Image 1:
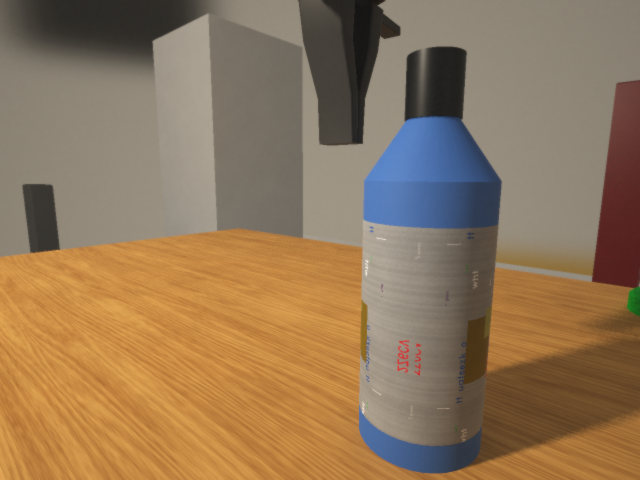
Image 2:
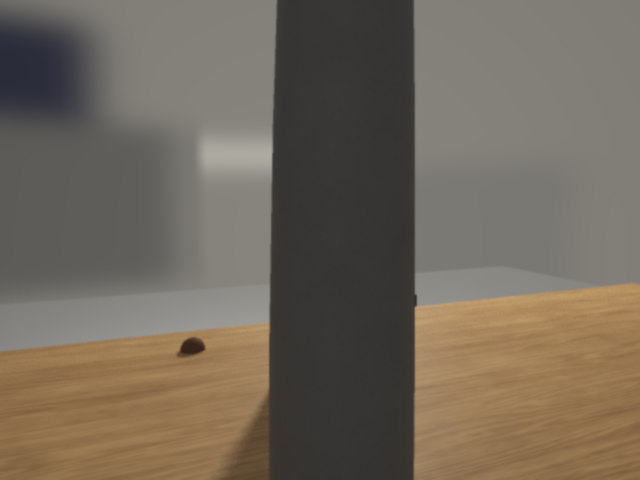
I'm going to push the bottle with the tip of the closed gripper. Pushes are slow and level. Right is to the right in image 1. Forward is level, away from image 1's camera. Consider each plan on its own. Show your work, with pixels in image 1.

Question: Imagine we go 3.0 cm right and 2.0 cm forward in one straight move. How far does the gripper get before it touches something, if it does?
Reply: Path of the gripper's tip: (340, 144) to (386, 146)
Height above the table: 16.1 cm to 16.1 cm
Nothing is in the way.
Answer: All the way

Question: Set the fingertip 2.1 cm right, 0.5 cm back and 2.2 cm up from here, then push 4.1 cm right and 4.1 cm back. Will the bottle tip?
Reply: Center of mass: (424, 291)
Path: (378, 103) to (481, 86)
The push is 18.4 cm up, and the edge of the base is 3.3 cm past the center of mass.
Tipping takes table friction over about 0.2, and most tables have more.
Answer: Yes

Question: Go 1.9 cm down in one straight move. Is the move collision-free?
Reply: Path of the gripper's tip: (340, 144) to (340, 176)
Height above the table: 16.1 cm to 14.3 cm
Nothing is in the way.
Answer: Yes.
